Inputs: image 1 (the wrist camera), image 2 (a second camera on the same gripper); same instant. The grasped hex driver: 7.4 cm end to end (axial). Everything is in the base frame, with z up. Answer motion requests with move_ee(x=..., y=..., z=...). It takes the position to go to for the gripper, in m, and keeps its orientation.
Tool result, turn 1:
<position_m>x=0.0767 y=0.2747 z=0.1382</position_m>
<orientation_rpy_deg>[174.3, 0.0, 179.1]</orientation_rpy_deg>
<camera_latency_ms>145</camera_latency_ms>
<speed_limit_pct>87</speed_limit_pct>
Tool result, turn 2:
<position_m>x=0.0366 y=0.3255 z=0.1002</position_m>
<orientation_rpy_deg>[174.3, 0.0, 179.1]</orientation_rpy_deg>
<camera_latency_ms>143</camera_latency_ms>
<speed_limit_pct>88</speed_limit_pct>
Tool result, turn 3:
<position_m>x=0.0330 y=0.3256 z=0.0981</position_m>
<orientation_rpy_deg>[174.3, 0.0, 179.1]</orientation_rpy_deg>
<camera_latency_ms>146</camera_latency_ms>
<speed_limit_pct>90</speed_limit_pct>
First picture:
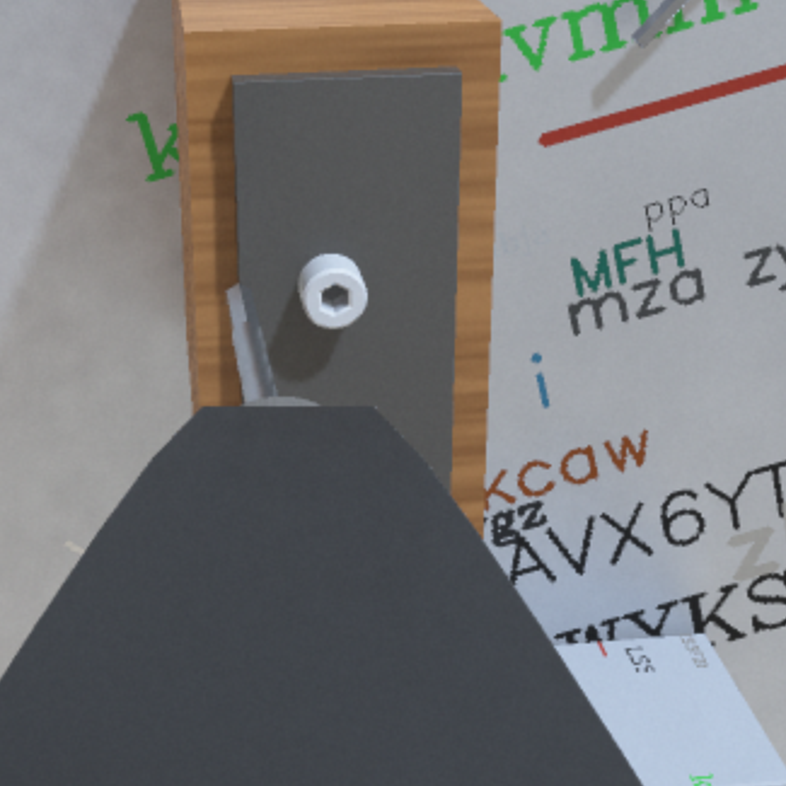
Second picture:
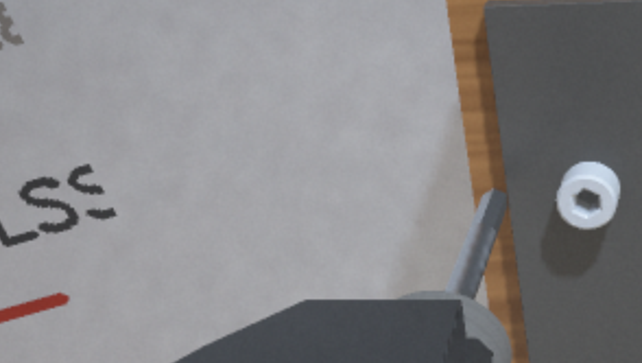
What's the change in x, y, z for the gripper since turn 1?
x=-0.0437 y=0.0509 z=-0.0401
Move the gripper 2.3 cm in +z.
move_ee(x=0.0330, y=0.3256, z=0.1211)
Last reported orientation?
[174.3, 0.0, 179.1]
